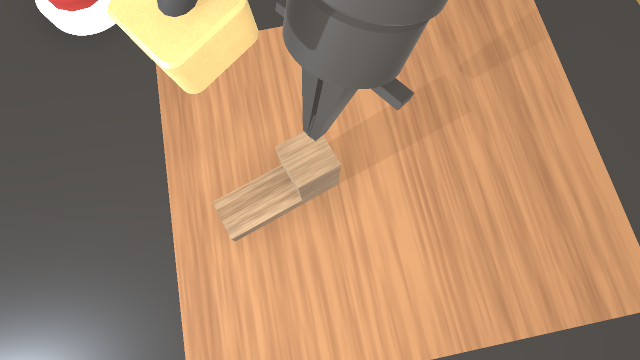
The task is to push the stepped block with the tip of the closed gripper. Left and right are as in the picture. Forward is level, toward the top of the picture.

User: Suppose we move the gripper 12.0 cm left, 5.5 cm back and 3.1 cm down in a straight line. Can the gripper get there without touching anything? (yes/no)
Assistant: no
